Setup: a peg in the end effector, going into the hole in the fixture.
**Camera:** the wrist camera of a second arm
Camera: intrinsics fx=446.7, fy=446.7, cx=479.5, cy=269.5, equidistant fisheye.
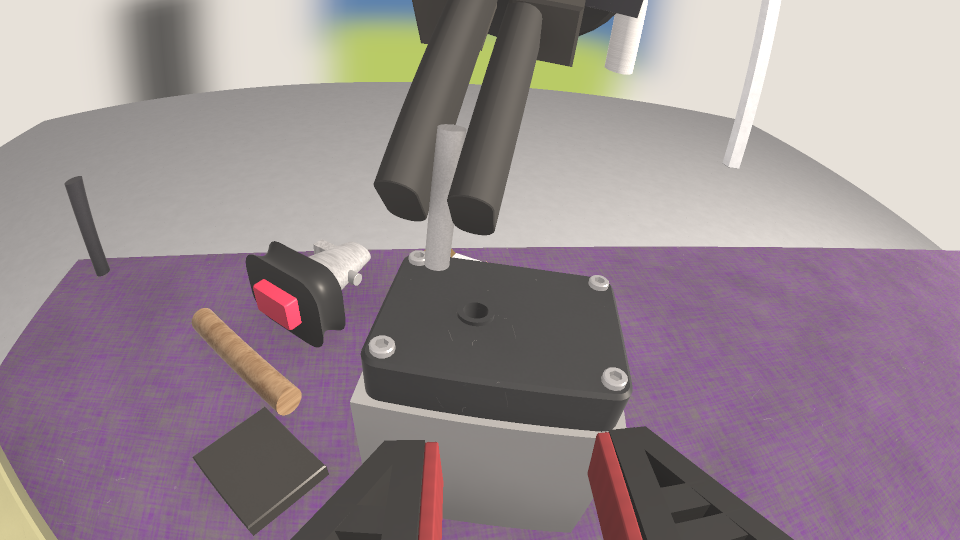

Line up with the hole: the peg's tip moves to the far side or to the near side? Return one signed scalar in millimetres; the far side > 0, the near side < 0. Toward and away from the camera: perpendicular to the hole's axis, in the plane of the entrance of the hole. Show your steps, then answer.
Tip at [436, 264], hole at [475, 310]
Gap along the axis ≈ 12.2 mm
Pushed straight in, it lands at [435, 299]
Its miss has a component of 7.6 px to the far side
Scale that way ≈ 2.22 px/mm
Offset = 7.6 / 2.22 = 3.4 mm
=> -3.4
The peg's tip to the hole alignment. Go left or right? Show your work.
Tip at [436, 264], hole at [475, 310]
Gap along the axis ≈ 12.2 mm
Pushed straight in, it lands at [435, 299]
Its miss has a component of 41.4 px left
Scale that way ≈ 3.56 px/mm
Offset = 41.4 / 3.56 = 11.6 mm
=> Right
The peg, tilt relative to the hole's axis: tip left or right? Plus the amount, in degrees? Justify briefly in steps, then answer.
Tip at [436, 264]
30 mm back along its center line: [448, 157]
If it were straight, that would be at [442, 158]
The difference has a component of 6.0 px right
At about 4.21 px/mm, that's 6.0 / 4.21 = 1.4 mm
Its tail end leans asin(1.4 / 30) = 3° that way, so its tip points left
=> Left, 3°
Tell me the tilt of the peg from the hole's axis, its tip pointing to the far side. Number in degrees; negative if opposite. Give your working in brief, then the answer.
If it were straight, the peg would be seen about 56° from end-on
It's seen about 59° from end-on
Its tail end leans 59 - 56 = 3° to the far side, so its tip points to the near side
=> -3
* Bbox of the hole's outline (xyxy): [463, 302, 488, 318]
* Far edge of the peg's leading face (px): [437, 257]
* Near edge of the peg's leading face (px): [435, 270]
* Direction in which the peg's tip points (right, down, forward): [-0.14, 0.84, 0.52]
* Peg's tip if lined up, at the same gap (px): [479, 274]
